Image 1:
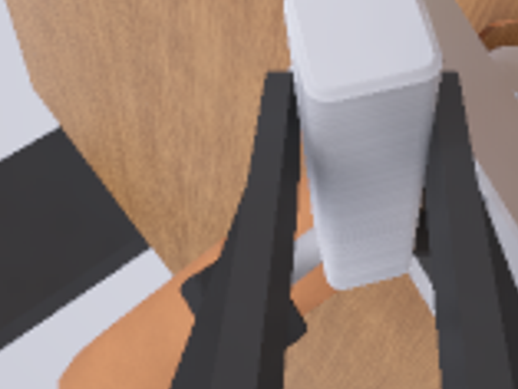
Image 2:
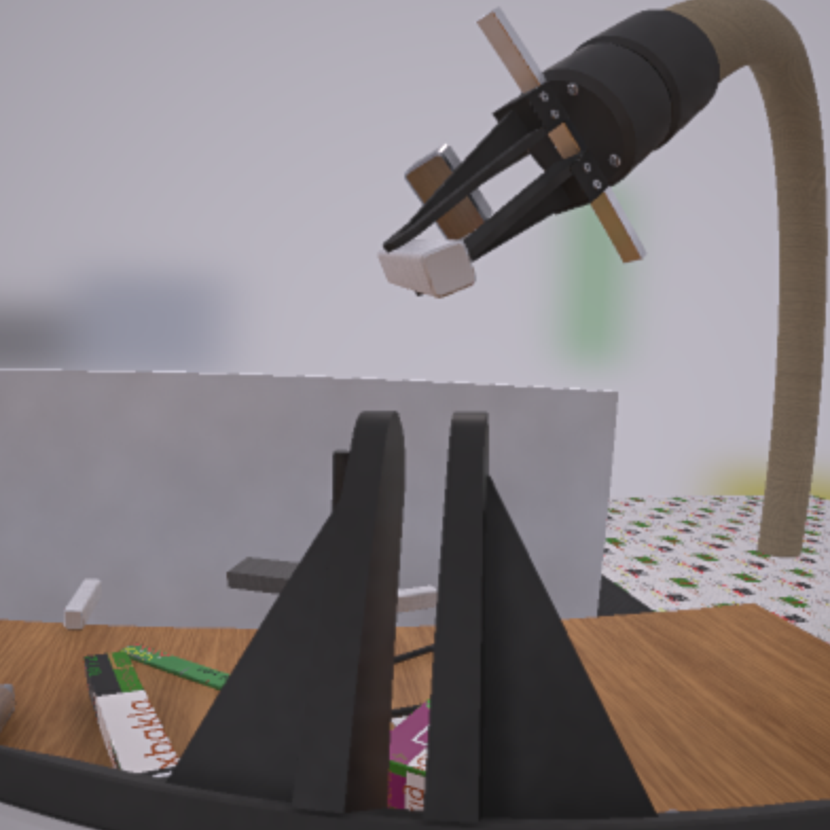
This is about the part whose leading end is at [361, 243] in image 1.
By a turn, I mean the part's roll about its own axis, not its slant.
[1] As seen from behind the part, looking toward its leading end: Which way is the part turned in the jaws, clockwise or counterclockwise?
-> counterclockwise
